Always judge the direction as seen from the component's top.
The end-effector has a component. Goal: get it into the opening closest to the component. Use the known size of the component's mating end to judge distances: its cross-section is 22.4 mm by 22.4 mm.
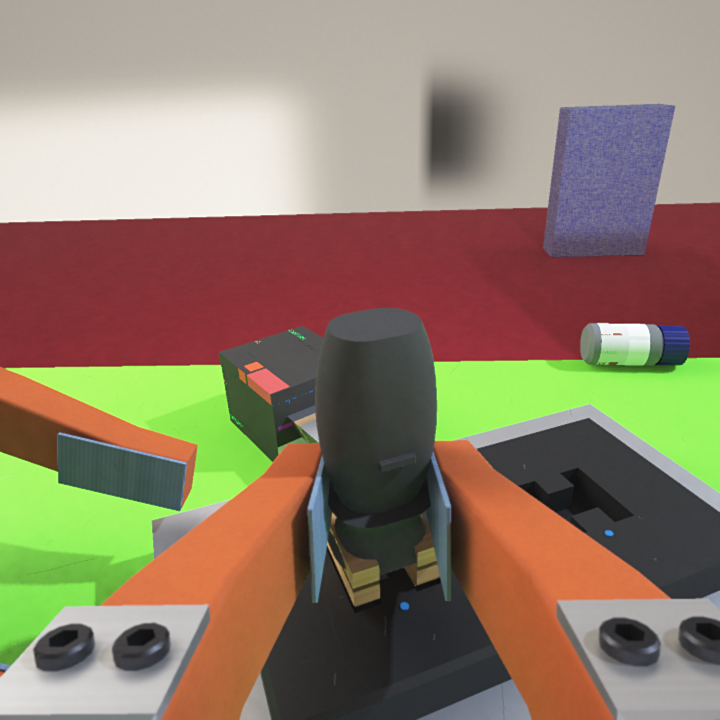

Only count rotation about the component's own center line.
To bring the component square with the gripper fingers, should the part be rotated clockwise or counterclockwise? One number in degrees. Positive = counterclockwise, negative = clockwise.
-22
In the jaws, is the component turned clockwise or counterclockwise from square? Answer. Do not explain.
counterclockwise
